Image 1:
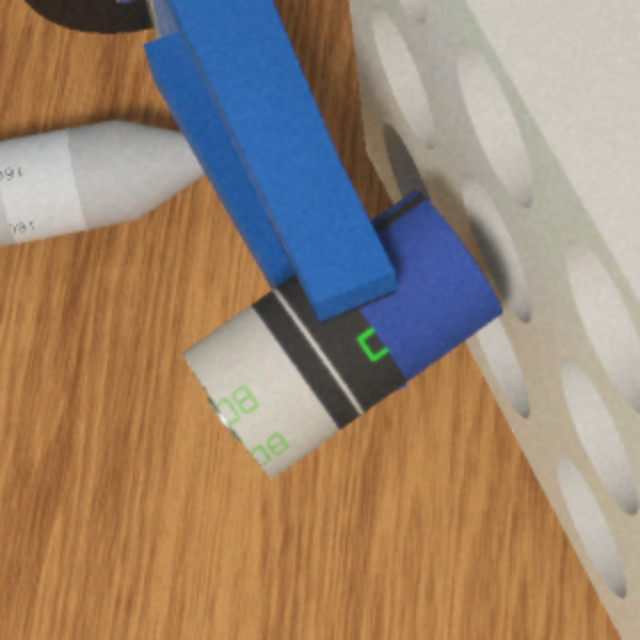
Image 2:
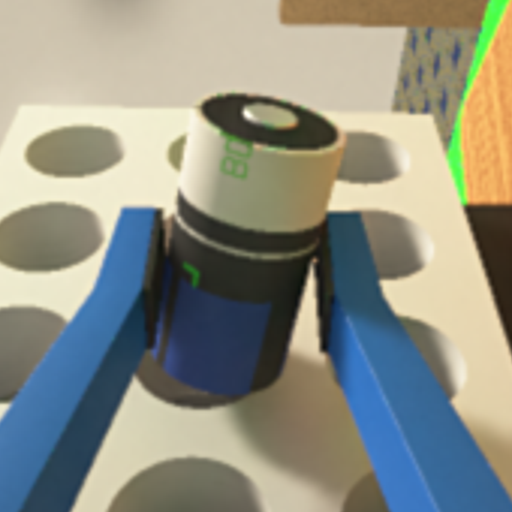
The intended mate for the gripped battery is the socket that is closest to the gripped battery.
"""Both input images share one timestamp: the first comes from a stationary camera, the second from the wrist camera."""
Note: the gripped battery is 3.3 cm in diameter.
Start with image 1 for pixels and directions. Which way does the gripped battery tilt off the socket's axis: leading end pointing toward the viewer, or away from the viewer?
toward
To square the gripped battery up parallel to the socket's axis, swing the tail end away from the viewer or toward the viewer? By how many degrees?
5° toward
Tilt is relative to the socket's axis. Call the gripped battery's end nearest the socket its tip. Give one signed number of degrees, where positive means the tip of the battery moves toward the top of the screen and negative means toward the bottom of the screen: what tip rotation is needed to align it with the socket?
-13
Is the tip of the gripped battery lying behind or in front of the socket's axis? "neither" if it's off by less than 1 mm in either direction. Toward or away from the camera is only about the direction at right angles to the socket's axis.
behind
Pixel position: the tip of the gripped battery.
(459,251)
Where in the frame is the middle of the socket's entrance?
(495,247)
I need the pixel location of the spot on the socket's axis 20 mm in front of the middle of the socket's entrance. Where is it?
(410,283)
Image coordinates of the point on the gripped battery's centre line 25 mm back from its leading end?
(365,318)
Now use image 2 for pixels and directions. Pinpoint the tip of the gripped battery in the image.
(218,352)
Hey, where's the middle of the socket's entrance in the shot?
(201,356)
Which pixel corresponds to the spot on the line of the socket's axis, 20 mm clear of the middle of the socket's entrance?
(200,296)
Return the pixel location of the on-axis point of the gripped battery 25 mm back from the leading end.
(237,265)
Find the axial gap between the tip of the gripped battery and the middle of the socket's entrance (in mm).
6.4
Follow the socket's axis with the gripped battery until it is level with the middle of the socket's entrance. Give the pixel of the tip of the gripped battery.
(218,370)
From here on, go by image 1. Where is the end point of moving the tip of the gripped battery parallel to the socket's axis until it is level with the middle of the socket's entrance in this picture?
(486,240)
